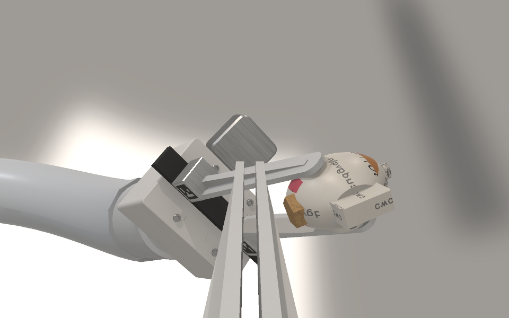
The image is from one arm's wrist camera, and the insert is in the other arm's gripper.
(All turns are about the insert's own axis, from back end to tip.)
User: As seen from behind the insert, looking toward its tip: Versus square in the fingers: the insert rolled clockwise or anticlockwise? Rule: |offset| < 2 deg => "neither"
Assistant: Anticlockwise
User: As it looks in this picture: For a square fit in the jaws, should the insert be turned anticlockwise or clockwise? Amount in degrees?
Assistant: Anticlockwise, 25 deg
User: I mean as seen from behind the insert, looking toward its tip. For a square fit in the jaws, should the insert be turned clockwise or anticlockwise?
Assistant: Clockwise
